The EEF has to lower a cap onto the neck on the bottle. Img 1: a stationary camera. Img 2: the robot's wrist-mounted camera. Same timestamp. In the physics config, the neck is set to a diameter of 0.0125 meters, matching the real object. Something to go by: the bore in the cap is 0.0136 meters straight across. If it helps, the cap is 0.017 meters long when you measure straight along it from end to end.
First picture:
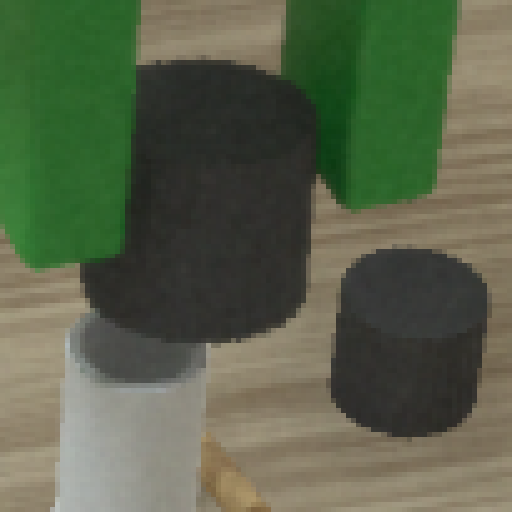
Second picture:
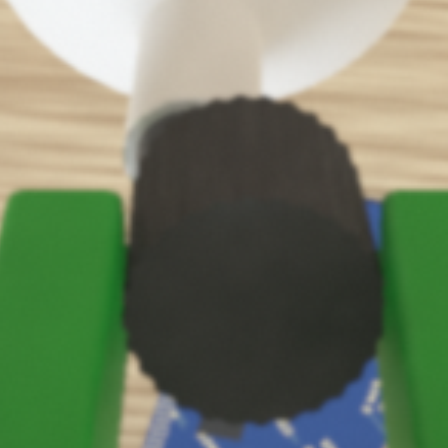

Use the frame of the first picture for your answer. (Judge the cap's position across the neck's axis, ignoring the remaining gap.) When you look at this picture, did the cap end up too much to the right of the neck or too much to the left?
right

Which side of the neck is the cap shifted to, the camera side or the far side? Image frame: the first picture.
The far side, 1.8 mm.

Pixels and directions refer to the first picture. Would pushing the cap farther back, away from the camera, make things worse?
Yes

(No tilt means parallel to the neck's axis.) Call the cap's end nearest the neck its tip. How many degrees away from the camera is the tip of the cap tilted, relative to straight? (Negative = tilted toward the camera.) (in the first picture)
-8°

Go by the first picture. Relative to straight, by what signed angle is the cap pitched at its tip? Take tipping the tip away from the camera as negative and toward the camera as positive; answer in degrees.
+8°

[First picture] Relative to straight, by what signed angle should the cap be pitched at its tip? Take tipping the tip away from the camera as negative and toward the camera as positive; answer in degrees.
-8°
